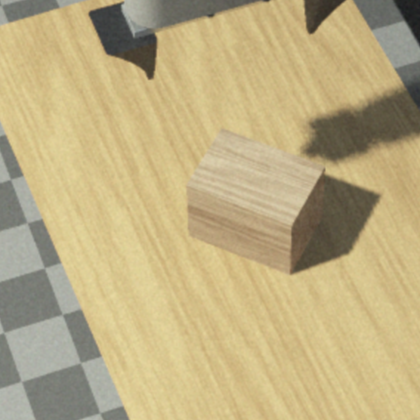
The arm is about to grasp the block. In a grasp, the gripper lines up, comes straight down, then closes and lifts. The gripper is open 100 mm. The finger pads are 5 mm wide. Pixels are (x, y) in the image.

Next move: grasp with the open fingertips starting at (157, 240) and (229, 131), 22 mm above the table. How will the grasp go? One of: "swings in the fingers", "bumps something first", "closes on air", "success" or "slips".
success
